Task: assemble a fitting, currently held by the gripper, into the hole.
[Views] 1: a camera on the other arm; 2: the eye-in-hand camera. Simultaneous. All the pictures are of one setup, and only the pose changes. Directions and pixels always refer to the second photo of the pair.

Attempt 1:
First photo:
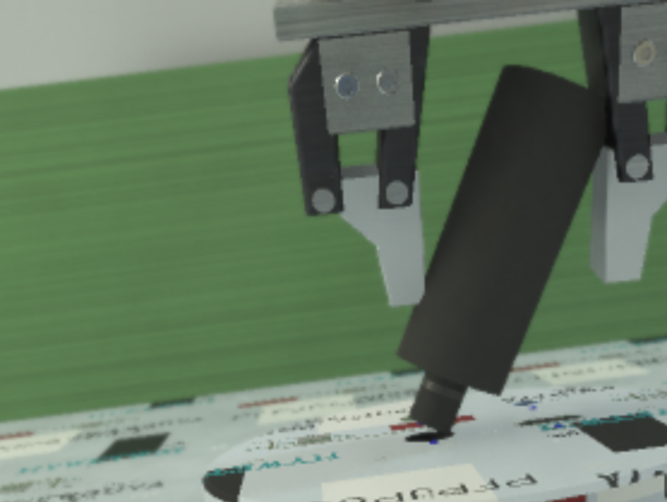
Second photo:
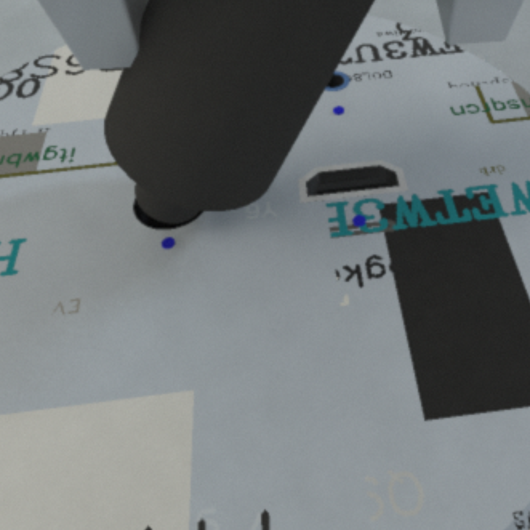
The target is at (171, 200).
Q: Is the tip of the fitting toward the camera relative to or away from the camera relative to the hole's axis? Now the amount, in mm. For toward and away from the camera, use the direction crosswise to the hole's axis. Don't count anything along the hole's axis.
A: toward, 2.4 mm
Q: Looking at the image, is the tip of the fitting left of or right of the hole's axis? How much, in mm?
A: left, 0.6 mm
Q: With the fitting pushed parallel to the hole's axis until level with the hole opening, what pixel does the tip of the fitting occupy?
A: (170, 212)

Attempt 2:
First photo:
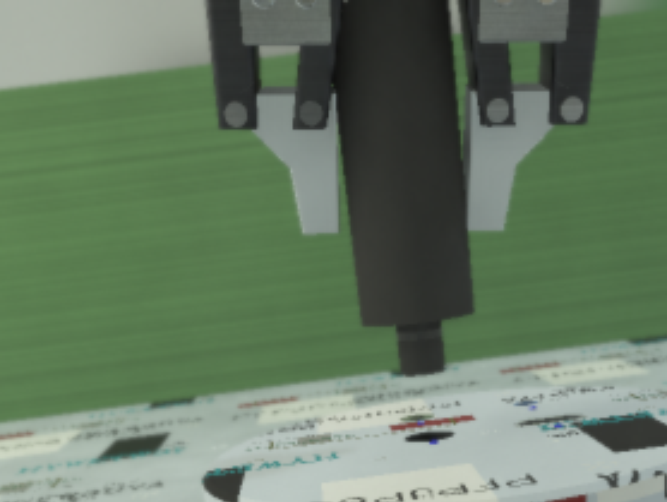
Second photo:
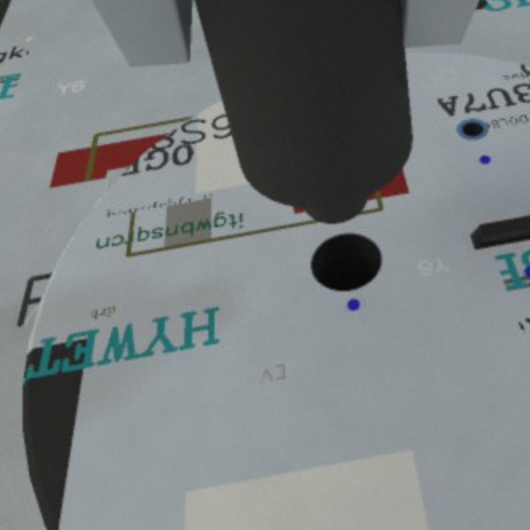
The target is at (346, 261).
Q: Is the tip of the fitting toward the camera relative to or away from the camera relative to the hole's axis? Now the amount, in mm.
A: away, 0.2 mm
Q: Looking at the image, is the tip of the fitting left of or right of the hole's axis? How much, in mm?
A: right, 0.1 mm
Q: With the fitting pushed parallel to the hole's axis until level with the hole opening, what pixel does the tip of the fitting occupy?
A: (346, 260)

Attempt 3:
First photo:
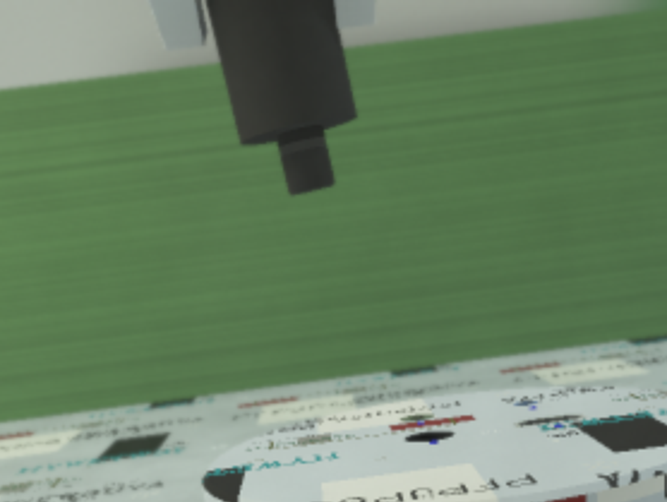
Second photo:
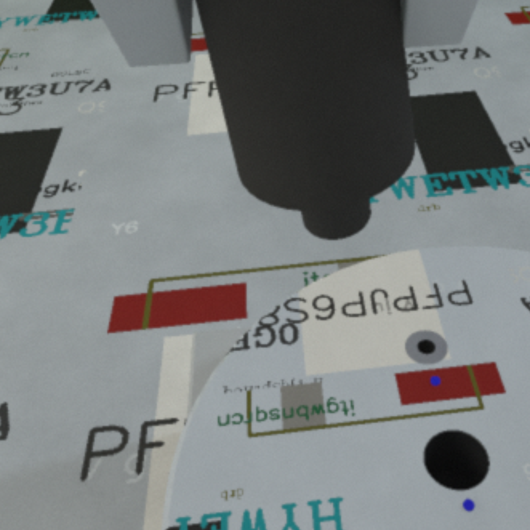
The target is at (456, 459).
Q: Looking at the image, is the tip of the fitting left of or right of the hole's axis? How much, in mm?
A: left, 19.8 mm
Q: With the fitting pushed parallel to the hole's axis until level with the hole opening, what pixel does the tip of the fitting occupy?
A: (348, 456)

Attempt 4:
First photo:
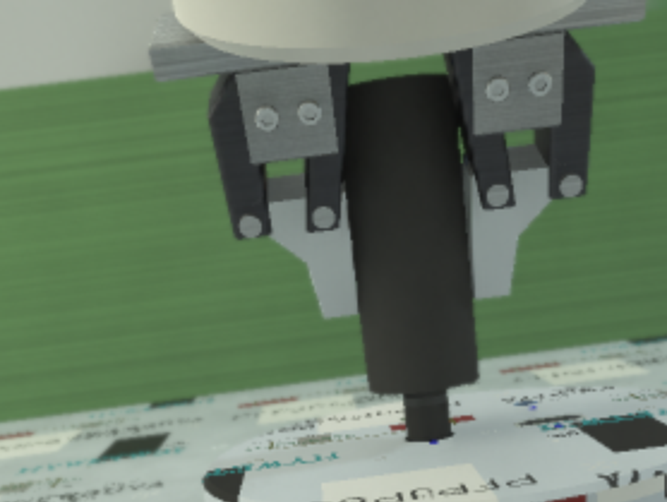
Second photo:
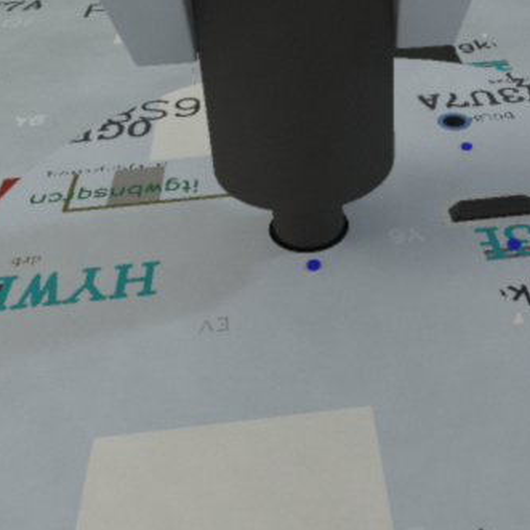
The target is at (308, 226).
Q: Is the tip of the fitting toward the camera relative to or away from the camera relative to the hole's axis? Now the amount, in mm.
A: 0.0 mm
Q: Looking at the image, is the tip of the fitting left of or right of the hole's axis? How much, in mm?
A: 0.0 mm
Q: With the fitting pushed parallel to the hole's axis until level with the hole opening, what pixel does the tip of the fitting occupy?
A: (308, 226)
